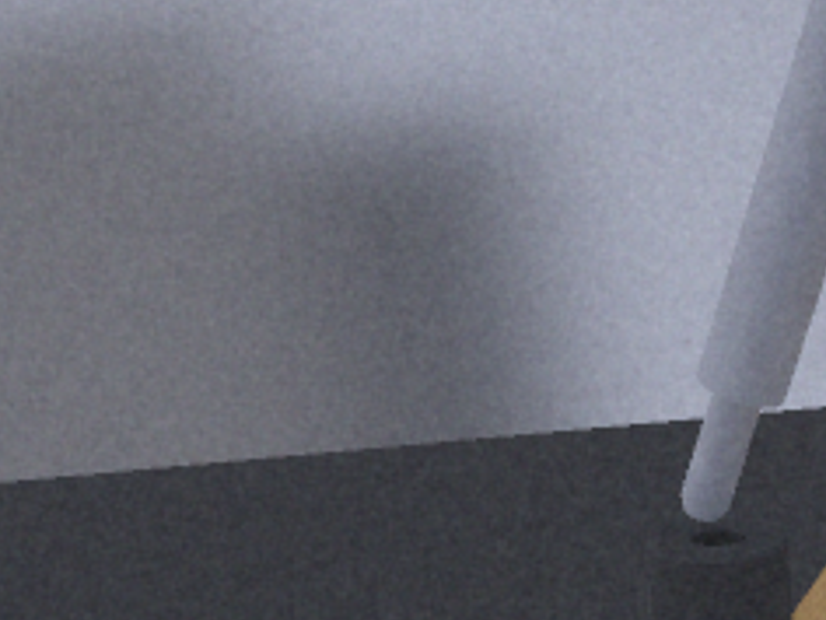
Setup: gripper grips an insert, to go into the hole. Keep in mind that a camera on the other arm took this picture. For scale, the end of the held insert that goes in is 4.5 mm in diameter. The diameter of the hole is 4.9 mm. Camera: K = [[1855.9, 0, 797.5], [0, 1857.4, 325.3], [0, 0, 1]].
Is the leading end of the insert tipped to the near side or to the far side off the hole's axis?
Far side

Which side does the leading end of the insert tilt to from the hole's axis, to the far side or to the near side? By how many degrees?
Far side, 11 degrees

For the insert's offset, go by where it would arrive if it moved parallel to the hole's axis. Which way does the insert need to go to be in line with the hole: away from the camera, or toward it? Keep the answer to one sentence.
It needs to go toward the camera.

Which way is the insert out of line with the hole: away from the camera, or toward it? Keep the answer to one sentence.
It is out of line away from the camera.
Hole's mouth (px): (717, 538)
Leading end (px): (701, 512)
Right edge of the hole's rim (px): (745, 536)
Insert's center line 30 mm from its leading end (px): (800, 198)
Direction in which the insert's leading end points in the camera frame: [-0.29, 0.91, 0.31]
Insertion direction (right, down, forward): [0.03, 0.99, 0.16]
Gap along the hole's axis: 1.9 mm
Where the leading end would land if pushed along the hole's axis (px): (702, 533)
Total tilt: 21 degrees
